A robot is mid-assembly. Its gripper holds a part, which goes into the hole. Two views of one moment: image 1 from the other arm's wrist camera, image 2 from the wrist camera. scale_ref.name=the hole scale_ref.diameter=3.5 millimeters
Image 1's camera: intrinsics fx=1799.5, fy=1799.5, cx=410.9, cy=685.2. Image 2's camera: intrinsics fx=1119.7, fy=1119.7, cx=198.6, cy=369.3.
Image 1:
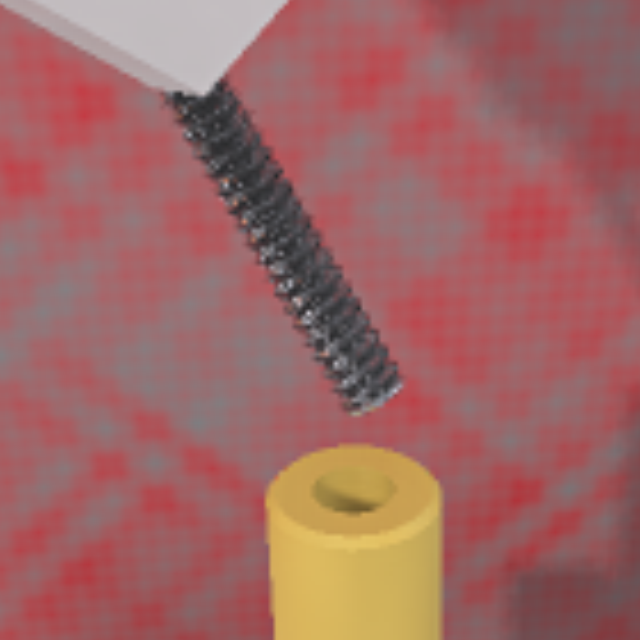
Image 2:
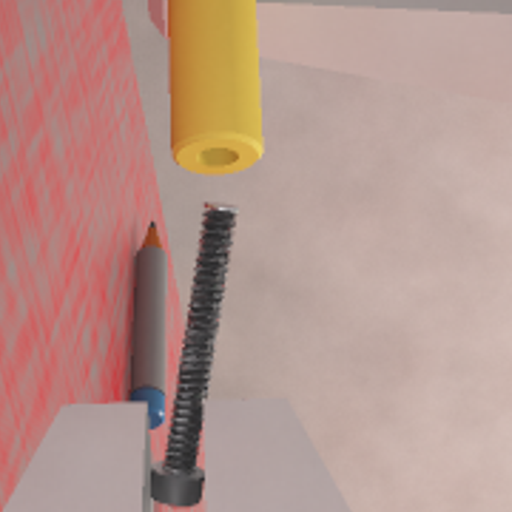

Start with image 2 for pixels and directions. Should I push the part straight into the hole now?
Not yet. Tilt the part's tail end 11° to the right and 29° nearer to the camera, pivoting on its tip. Move the part 1.0 mm further from the camera. Then slide it straight in.
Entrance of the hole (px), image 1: x=353, y=489
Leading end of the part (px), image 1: x=376, y=397
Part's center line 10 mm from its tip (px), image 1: x=250, y=183
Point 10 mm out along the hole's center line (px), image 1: x=348, y=280
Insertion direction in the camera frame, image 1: [0.00, 0.76, 0.66]
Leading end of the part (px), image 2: x=221, y=204
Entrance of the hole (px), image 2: x=217, y=157
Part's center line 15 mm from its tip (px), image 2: x=193, y=381
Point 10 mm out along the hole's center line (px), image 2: x=221, y=270
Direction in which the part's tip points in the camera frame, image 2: [0.16, -0.96, -0.25]
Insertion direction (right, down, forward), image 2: [-0.03, -0.97, 0.26]
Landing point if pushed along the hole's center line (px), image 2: x=219, y=151
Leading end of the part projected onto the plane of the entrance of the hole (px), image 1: x=377, y=492
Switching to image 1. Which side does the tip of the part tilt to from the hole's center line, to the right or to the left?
Right
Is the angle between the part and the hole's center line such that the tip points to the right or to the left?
Right
